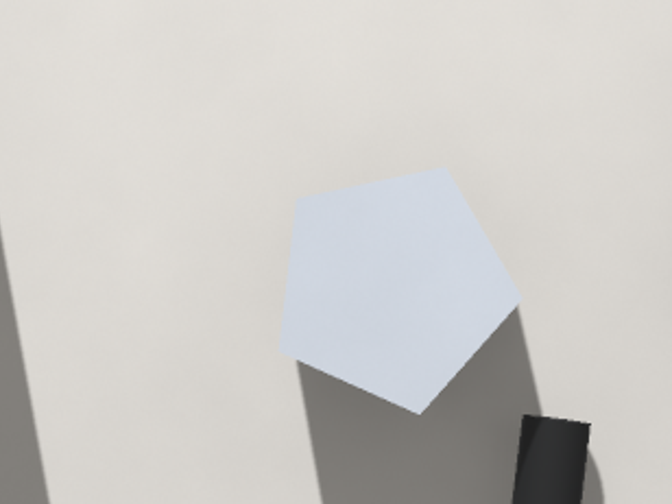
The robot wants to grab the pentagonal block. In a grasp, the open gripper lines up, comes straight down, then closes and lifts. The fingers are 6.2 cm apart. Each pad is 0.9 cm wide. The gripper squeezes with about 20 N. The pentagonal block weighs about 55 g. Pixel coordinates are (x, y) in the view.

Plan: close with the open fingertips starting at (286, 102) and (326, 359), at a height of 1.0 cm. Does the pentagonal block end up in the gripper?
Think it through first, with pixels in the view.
Way in: a finger hits the pentagonal block at (337, 362).
Answer: No.
